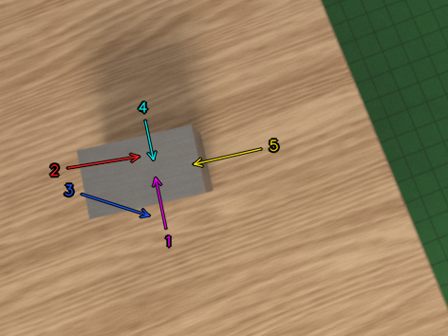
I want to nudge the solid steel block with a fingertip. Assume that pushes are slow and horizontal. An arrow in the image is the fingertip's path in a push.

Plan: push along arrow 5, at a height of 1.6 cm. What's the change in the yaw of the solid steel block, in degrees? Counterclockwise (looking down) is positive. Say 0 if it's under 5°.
0
